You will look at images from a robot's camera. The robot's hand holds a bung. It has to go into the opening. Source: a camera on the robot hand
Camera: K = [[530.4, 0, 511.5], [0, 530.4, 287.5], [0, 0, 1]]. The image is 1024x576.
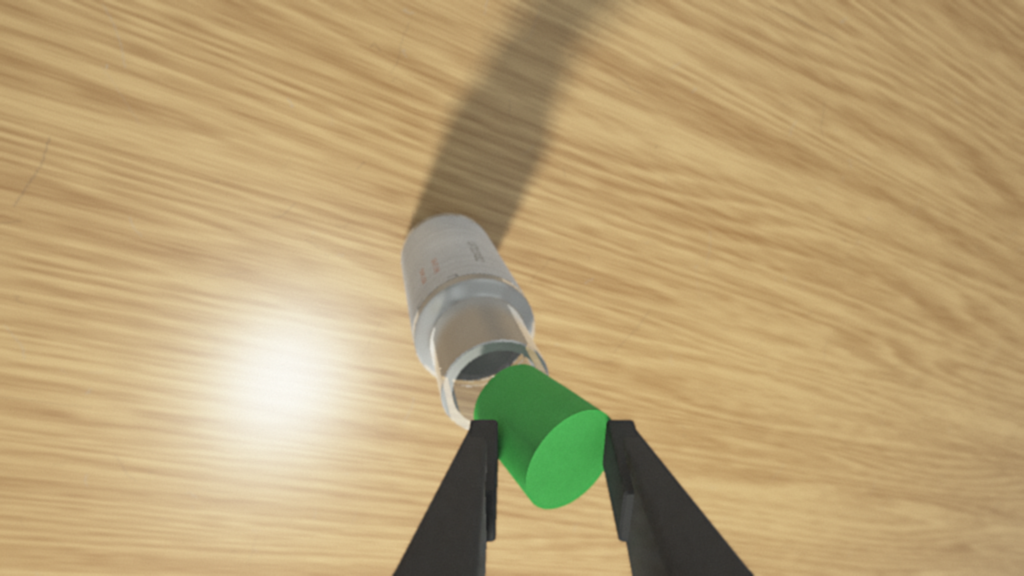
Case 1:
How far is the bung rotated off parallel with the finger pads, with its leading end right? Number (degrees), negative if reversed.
-33
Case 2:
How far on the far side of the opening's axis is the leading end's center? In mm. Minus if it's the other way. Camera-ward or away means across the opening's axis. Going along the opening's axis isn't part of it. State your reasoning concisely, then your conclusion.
Leading end at (510, 402), opening at (496, 388)
Gap along the axis ≈ 8.1 mm
Pushed straight in, it lands at (503, 383)
Its miss has a component of 2.3 px to the near side
Scale that way ≈ 3.1 px/mm
Offset = 2.3 / 3.1 = 0.7 mm
Final answer: -0.7
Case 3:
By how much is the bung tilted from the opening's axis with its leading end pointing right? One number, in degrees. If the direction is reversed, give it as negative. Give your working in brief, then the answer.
Leading end at (510, 402)
20 mm back along its center line: (560, 449)
If it were straight, that would be at (533, 458)
The difference has a component of 29.3 px right
At about 4.66 px/mm, that's 29.3 / 4.66 = 6.3 mm
Its rear end leans asin(6.3 / 20) = 18° that way, so its leading end points left
Final answer: -18
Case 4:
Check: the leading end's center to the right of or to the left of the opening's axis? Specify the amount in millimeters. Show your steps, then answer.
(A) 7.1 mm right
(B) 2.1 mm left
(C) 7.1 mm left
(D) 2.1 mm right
Leading end at (510, 402), opening at (496, 388)
Gap along the axis ≈ 8.1 mm
Pushed straight in, it lands at (503, 383)
Its miss has a component of 8.2 px right
Scale that way ≈ 3.87 px/mm
Offset = 8.2 / 3.87 = 2.1 mm
Final answer: D
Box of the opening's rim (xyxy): [452, 350, 539, 425]
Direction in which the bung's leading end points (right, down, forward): [-0.54, -0.34, 0.77]
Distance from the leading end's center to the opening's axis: 2.2 mm
